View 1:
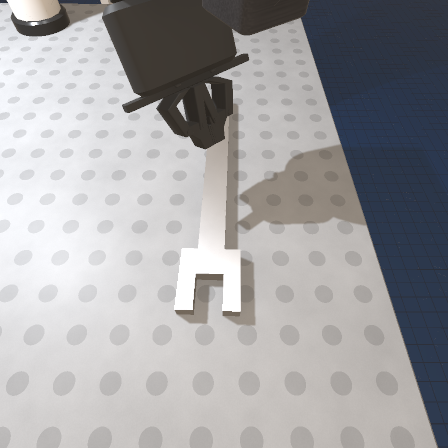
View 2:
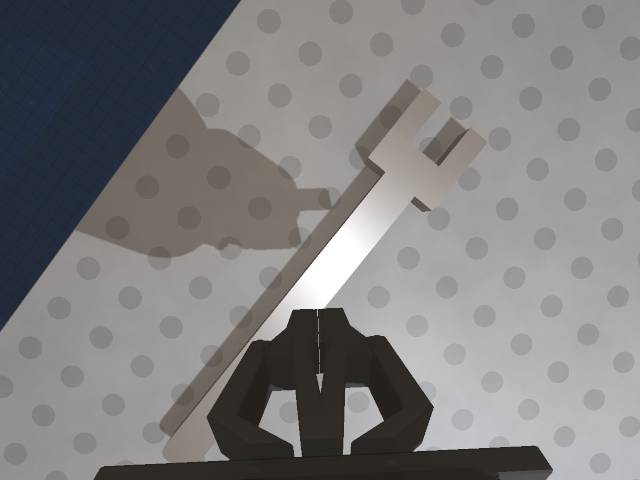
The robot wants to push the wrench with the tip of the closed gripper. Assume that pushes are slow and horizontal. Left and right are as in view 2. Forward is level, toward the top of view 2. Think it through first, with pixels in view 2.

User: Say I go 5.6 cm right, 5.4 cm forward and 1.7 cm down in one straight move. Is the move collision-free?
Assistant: Path of the gripper's tip: (318, 324) to (423, 209)
Height above the table: 5.7 cm to 4.0 cm
Nothing is in the way.
Answer: Yes.
